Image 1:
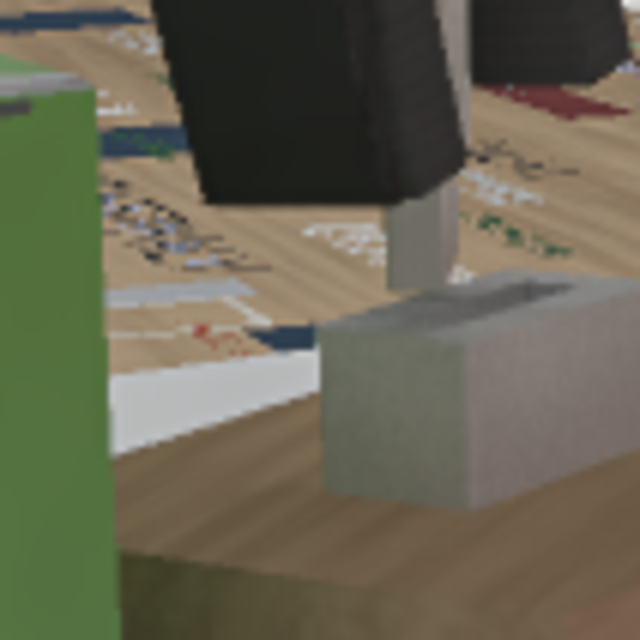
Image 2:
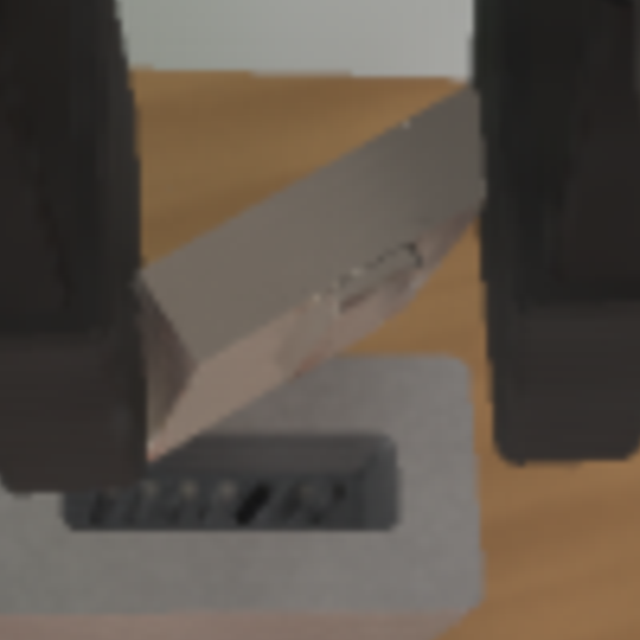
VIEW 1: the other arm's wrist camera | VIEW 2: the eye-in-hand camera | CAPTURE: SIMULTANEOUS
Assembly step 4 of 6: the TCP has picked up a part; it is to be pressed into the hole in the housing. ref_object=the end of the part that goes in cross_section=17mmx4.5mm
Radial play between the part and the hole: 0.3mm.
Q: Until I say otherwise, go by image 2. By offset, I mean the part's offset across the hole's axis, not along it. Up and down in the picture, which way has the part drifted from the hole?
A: Up
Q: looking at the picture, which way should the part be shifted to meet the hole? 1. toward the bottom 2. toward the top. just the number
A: 1
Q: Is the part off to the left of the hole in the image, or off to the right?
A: It's off to the right.
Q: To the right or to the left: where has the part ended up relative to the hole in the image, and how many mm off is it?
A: To the right, 0.6 mm
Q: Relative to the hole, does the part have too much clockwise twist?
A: No.
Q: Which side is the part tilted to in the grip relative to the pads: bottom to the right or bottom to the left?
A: left
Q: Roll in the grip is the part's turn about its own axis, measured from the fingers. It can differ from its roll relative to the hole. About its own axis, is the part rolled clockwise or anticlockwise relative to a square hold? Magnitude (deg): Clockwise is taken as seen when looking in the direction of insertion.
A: anticlockwise, 30.5 degrees
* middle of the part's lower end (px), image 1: (423, 272)
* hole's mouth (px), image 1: (489, 303)
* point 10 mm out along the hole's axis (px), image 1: (485, 170)
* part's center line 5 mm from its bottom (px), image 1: (421, 207)
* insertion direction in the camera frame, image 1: [0.04, 0.98, 0.18]
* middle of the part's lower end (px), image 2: (252, 351)
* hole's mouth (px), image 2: (232, 481)
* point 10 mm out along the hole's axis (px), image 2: (268, 432)
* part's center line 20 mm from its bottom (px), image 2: (331, 229)
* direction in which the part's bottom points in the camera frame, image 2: [-0.23, 0.33, 0.91]
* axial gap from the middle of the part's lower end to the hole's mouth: 1.6 mm
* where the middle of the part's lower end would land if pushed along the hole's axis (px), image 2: (247, 359)
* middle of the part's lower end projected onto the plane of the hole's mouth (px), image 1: (424, 293)
